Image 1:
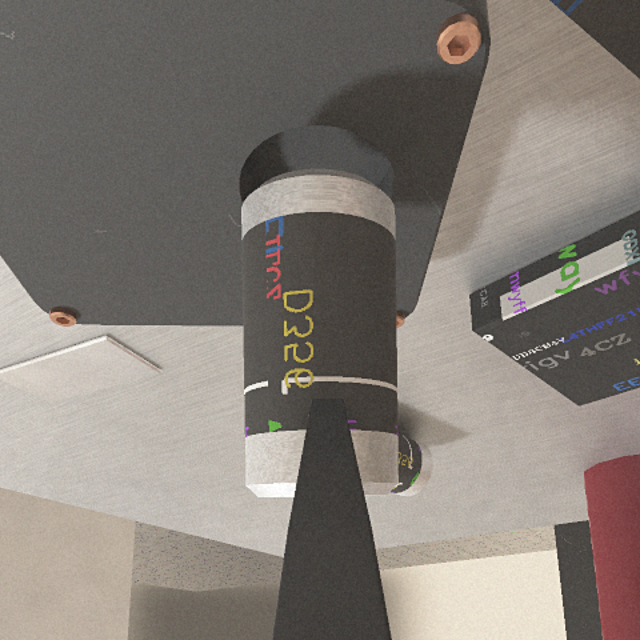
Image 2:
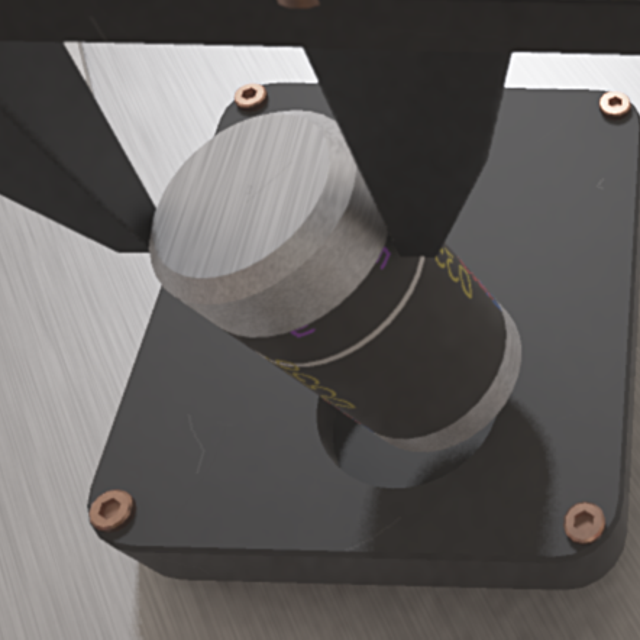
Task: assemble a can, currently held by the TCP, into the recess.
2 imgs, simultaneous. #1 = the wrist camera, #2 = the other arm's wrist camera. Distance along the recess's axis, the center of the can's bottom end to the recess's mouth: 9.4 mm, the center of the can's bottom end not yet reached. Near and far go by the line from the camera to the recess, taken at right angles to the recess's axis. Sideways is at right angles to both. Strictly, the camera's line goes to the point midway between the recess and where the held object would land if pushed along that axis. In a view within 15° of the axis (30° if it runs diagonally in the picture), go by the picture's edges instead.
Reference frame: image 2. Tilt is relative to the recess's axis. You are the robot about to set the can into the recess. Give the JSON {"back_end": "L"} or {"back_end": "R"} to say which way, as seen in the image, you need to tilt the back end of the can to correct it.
{"back_end": "R"}
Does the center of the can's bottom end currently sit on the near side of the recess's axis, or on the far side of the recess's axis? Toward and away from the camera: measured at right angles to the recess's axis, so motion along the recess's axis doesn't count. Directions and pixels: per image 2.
near side
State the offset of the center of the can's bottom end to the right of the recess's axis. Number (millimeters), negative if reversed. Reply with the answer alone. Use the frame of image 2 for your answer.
6.8
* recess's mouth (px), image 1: (317, 192)
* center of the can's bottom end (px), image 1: (318, 203)
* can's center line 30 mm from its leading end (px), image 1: (320, 383)
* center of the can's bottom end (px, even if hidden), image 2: (447, 375)
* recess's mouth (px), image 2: (408, 400)
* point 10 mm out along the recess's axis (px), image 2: (393, 372)
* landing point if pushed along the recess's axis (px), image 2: (459, 400)
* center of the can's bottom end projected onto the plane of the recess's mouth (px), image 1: (317, 157)
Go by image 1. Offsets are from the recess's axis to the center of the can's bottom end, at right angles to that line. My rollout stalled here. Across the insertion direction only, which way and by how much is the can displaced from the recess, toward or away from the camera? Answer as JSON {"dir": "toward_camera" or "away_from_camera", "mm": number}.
{"dir": "toward_camera", "mm": 8.0}
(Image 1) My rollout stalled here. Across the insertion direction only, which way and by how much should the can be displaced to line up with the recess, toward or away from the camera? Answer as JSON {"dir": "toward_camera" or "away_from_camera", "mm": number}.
{"dir": "away_from_camera", "mm": 8.0}
